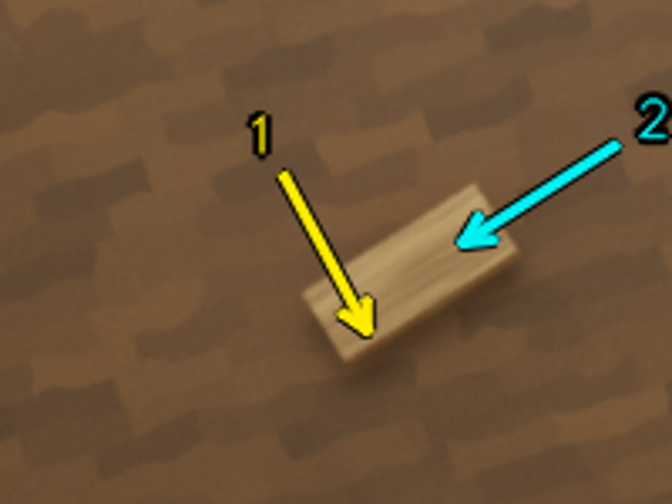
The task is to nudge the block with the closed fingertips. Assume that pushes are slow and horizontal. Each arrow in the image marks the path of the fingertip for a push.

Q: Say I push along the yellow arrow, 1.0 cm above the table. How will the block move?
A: It slides, and turns counterclockwise by about 40° (seen from above).
